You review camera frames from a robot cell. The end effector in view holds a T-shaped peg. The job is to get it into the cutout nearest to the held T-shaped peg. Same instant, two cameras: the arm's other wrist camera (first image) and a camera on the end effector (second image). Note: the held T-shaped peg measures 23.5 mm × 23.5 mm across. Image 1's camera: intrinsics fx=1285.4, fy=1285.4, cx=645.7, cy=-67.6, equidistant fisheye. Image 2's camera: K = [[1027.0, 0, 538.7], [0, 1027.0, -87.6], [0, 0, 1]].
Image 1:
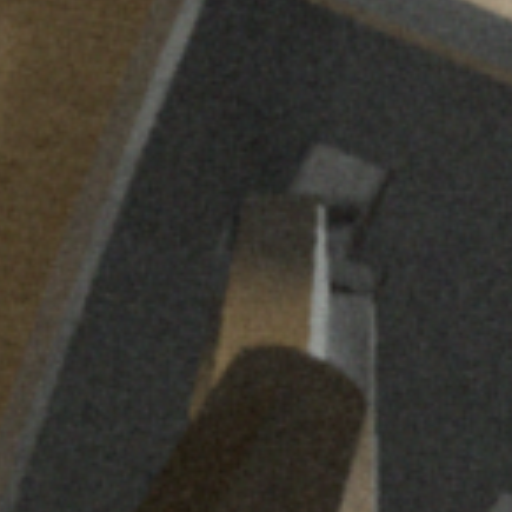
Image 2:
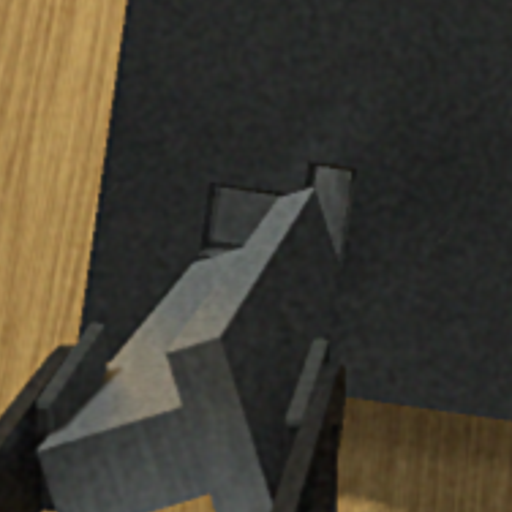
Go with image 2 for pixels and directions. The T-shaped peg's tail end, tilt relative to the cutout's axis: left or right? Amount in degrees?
Right, 1°
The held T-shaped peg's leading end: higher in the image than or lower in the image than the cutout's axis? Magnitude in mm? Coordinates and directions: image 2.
Lower, 4 mm
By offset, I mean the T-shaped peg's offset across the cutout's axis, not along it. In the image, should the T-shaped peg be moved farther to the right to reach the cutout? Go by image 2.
No
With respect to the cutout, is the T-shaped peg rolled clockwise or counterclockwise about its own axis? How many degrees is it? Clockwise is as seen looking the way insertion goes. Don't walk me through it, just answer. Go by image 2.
Counterclockwise, 25°
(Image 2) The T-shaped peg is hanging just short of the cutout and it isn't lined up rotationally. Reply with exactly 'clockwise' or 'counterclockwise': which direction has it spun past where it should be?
counterclockwise
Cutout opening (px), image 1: (321, 224)
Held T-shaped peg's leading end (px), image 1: (288, 264)
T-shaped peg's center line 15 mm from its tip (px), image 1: (282, 329)
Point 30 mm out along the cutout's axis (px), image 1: (314, 347)
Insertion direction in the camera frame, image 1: [-0.19, -0.33, 0.92]
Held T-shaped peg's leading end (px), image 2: (269, 272)
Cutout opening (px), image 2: (275, 228)
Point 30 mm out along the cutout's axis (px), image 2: (226, 292)
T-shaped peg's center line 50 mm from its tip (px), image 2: (175, 423)
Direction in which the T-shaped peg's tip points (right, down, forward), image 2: [-0.03, -0.02, 1.00]
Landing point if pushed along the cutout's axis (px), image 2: (283, 251)
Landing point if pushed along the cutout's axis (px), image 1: (292, 225)
